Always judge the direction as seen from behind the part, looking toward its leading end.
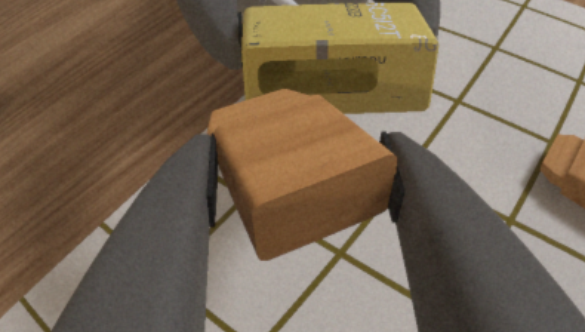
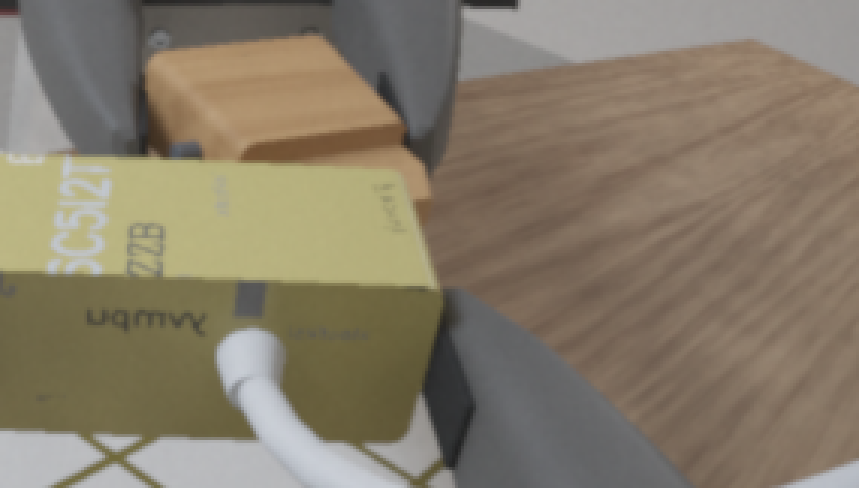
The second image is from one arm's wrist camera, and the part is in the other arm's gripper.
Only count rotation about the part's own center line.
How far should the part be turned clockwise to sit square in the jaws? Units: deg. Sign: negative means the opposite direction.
5
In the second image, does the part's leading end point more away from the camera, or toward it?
Toward
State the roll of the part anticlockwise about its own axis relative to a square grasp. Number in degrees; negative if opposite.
5
